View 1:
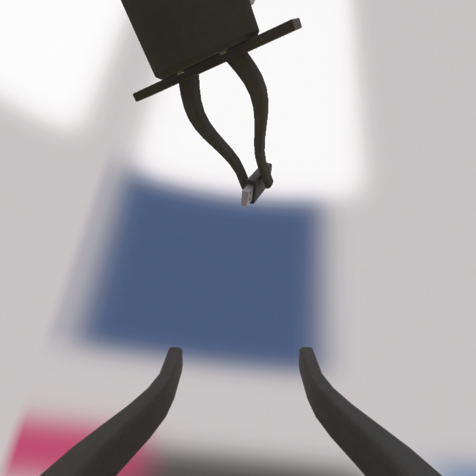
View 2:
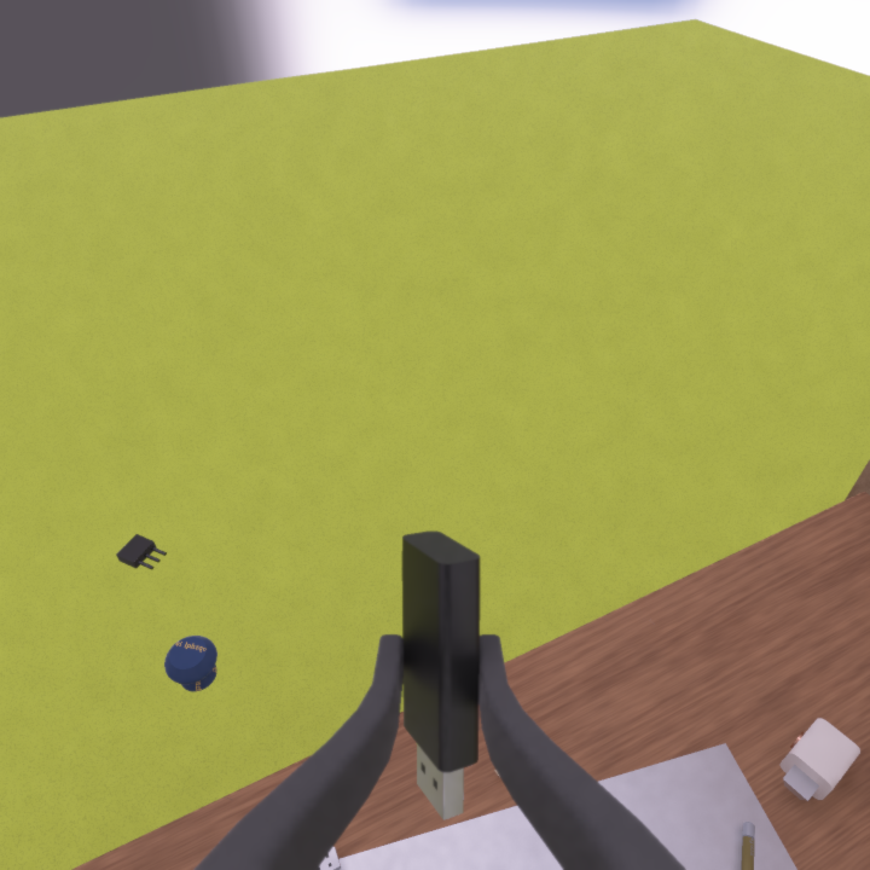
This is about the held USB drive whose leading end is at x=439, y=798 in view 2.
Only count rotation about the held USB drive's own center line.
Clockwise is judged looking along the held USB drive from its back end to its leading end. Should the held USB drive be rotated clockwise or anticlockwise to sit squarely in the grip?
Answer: Clockwise
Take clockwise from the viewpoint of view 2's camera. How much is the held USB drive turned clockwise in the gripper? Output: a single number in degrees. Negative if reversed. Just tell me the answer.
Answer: -27
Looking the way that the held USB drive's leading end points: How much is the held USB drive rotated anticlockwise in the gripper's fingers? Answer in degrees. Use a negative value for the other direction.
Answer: 27
